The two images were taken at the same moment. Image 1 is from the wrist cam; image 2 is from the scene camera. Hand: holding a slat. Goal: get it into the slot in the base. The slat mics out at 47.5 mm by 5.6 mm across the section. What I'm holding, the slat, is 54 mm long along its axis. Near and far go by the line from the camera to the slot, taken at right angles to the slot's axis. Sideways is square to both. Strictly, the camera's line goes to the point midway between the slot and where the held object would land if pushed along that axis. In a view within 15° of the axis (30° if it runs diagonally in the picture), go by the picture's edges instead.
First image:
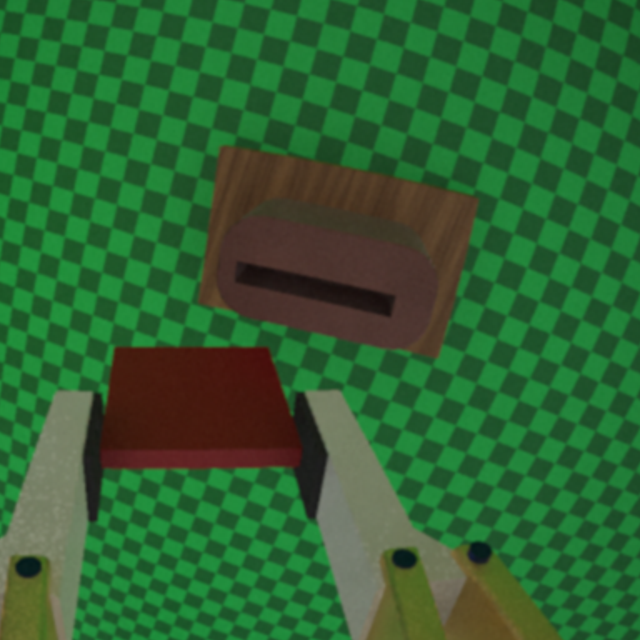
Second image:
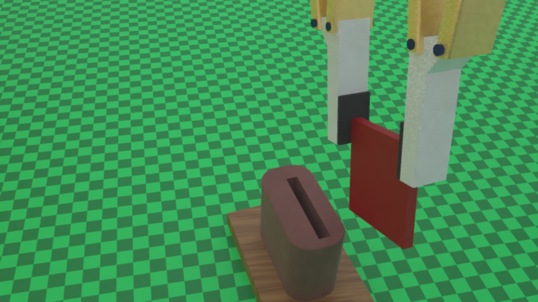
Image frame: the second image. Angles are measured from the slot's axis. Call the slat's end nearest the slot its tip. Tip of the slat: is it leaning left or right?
Right.
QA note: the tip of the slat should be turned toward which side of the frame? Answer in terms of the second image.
Left
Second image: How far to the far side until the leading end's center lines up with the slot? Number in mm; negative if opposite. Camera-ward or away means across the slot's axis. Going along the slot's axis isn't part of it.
+12.9
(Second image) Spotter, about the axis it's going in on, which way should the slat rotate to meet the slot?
Clockwise
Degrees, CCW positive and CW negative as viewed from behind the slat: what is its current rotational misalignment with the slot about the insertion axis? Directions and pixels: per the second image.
6°
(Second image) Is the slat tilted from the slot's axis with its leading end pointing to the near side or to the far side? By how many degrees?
Near side, 18 degrees
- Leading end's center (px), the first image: (191, 354)
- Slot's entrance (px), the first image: (314, 288)
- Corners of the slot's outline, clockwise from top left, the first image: (236, 260), (396, 295), (390, 317), (233, 282)
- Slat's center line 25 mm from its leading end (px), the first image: (195, 396)
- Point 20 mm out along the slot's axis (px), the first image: (307, 307)
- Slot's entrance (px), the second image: (307, 205)
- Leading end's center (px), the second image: (378, 227)
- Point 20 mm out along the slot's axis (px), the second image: (310, 180)
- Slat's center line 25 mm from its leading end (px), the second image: (381, 183)
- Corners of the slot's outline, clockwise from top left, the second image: (286, 179), (296, 176), (330, 236), (318, 239)
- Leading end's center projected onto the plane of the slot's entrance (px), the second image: (376, 236)
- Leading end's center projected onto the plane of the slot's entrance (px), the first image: (198, 345)
